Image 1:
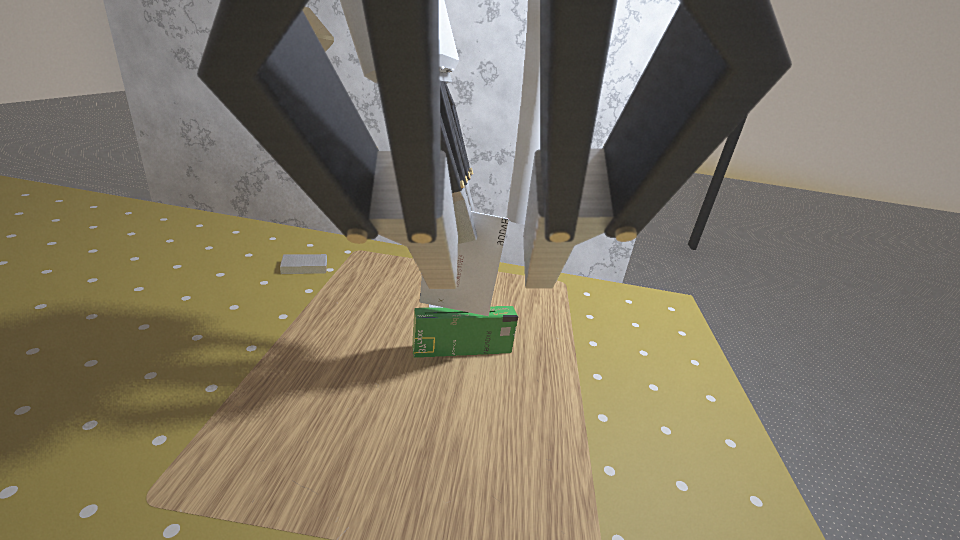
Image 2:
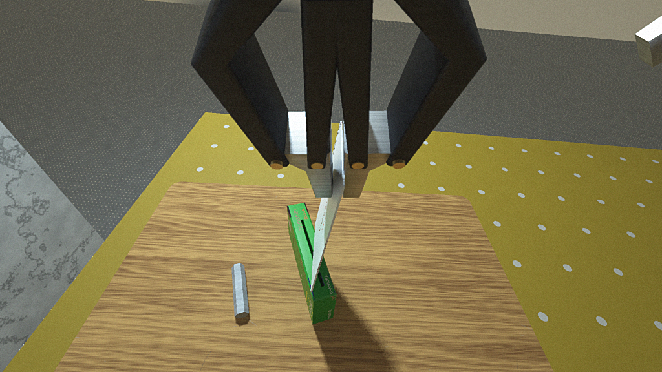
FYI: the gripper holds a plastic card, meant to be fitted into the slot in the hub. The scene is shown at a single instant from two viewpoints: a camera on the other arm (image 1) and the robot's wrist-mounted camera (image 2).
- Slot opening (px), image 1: (460, 312)
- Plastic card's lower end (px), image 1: (453, 309)
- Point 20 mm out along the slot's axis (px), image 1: (463, 289)
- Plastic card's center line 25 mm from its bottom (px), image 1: (457, 283)
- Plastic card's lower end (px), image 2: (313, 254)
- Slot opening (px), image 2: (311, 249)
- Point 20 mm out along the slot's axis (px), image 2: (311, 232)
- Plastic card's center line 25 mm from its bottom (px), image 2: (320, 230)
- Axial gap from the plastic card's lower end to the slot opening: 2.8 mm
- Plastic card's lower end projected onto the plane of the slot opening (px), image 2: (313, 256)
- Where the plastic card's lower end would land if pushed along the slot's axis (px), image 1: (453, 312)

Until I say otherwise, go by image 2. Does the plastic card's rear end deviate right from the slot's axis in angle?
Yes

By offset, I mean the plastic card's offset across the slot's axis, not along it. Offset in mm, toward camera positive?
5.4 mm

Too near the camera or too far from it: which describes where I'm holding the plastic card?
Too near the camera.

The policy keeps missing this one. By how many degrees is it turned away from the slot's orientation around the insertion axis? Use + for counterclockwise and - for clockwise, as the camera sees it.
-19°

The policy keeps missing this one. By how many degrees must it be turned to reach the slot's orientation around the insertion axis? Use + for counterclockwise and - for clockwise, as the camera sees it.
19°

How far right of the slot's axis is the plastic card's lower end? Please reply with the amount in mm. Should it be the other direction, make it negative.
1.7

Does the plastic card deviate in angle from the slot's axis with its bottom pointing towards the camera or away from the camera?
Towards

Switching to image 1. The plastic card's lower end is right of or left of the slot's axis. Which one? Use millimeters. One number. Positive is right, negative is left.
-5.5

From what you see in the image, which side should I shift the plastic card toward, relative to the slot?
The right

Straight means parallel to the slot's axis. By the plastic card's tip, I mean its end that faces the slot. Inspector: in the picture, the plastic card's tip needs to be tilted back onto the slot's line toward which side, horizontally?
Right

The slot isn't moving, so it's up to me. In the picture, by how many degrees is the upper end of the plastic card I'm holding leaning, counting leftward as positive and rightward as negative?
-2°
